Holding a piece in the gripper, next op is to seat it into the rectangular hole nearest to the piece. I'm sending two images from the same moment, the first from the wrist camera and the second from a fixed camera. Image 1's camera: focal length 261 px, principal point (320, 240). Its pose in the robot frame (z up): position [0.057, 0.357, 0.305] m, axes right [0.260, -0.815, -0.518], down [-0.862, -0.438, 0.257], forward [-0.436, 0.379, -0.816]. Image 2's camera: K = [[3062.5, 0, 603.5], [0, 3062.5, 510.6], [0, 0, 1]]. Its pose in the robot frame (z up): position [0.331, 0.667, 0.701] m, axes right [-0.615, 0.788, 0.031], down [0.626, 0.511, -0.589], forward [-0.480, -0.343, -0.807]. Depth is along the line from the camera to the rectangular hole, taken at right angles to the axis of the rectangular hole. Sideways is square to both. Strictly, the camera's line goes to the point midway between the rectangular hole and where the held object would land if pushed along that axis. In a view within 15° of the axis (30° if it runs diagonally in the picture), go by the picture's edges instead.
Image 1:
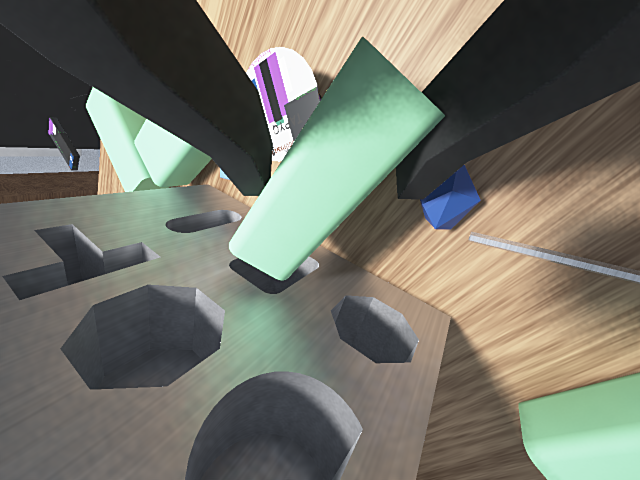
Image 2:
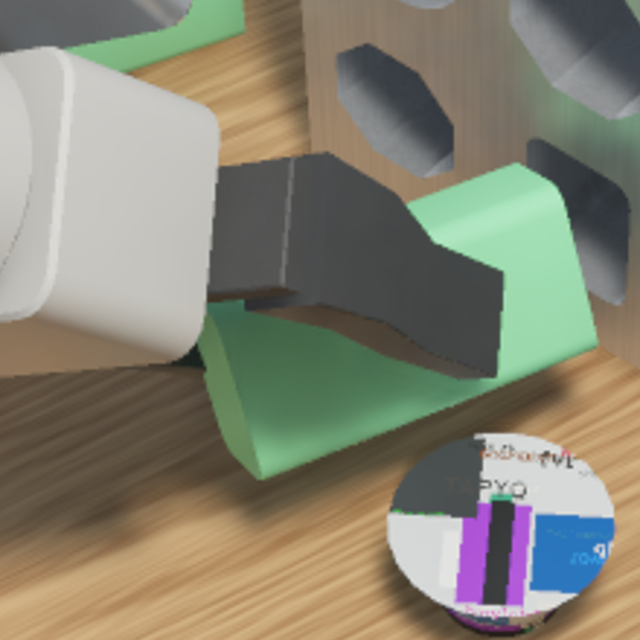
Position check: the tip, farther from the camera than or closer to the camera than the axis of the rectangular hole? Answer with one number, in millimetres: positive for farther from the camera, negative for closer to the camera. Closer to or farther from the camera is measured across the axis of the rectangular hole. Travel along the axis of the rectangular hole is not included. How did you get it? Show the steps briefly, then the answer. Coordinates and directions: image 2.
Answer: Image 2: tip at (555, 256), rectangular hole at (576, 222)
Image 1: tip at (269, 238), rectangular hole at (277, 264)
Let g be the gap along the axis, d the offset away from image 2's camera, and s the offset downward in image 2
s ≈ 2.0 mm
In image 2 it looks 7.8 mm out along the axis: 0.85 g + 0.53 d = 7.8
In image 1 it looks -5.7 mm across the axis (right is positive): 0.88 d - 0.48 s = -5.7
Solving: g = 12.5 mm, d = -5.4 mm
=> -5.4
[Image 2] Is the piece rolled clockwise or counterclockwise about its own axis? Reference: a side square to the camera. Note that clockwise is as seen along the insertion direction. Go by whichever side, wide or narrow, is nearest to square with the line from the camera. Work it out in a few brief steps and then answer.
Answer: Across its tip, its midline runs from (534, 172) to (575, 337)
Square to the camera, that would run from (522, 170) to (587, 340)
So it's rolled about 22° clockwise
=> clockwise
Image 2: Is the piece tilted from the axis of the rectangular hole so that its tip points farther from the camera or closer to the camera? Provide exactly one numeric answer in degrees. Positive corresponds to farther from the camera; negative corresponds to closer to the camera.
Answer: -12
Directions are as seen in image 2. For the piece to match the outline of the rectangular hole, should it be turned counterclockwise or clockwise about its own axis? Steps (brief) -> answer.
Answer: Across its tip, its midline runs from (534, 172) to (575, 337)
Matched to the rectangular hole, that would run from (556, 195) to (554, 313)
So it's rolled about 31° counterclockwise
=> clockwise
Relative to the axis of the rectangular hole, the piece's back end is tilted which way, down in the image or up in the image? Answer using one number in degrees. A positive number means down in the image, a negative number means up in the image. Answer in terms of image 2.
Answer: -21
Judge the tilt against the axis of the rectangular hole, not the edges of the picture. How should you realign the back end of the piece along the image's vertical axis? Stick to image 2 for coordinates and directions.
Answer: Tilt it down
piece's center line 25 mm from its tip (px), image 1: (301, 197)
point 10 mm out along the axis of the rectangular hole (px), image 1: (282, 245)
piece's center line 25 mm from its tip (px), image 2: (445, 298)
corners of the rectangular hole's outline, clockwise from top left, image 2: (526, 129), (631, 192), (624, 312), (524, 250)
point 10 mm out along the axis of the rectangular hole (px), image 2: (546, 250)
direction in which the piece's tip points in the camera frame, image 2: [0.89, -0.36, 0.29]
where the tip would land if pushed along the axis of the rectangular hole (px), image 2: (593, 220)
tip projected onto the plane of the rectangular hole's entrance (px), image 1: (264, 262)
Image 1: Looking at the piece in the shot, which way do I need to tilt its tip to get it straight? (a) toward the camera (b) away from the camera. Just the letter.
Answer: a
